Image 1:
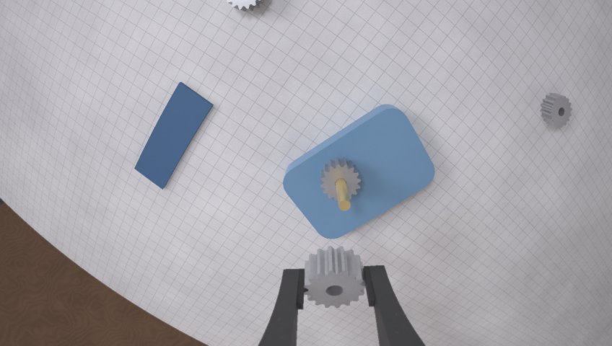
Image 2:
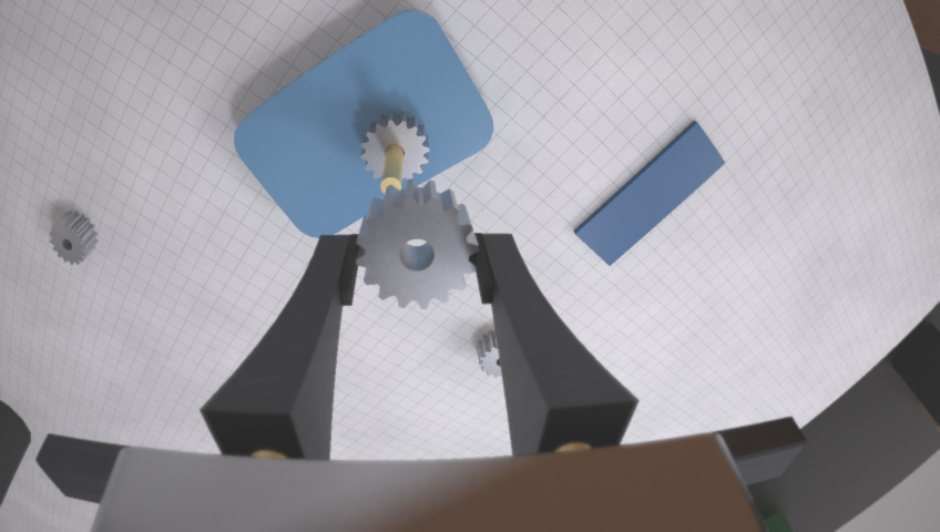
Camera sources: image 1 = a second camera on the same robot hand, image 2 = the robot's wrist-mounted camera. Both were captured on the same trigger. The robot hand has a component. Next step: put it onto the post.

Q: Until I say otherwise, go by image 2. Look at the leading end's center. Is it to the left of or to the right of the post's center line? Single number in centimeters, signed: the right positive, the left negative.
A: 0.75
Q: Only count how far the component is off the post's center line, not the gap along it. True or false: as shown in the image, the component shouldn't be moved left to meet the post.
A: False
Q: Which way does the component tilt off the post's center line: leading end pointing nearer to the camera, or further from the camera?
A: Further
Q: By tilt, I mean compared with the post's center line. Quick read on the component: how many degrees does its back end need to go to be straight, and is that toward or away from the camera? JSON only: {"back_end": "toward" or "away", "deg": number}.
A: {"back_end": "away", "deg": 9}
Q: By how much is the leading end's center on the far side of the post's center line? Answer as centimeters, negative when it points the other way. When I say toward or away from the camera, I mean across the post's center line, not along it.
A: -0.83
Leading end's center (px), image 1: (333, 266)
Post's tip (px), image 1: (344, 205)
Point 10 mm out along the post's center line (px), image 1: (346, 214)
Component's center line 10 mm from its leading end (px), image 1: (334, 283)
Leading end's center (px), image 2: (416, 231)
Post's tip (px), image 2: (390, 186)
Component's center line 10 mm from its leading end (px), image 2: (416, 248)
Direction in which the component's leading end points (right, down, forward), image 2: [-0.11, -0.42, 0.90]
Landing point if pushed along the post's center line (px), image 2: (416, 163)
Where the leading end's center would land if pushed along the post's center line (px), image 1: (330, 218)
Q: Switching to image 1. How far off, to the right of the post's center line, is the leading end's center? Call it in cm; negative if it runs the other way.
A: -0.87
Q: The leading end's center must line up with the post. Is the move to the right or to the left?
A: Right
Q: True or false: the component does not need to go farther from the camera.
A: True
